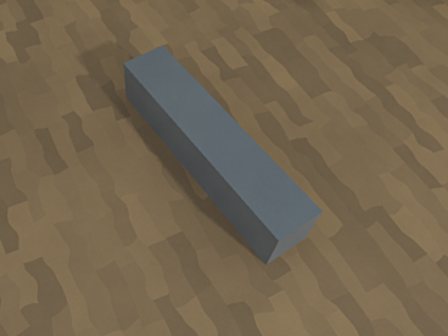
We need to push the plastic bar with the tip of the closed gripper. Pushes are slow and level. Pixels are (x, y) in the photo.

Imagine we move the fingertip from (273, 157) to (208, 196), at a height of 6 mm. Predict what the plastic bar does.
It slides, and turns clockwise by about 25° (seen from above).
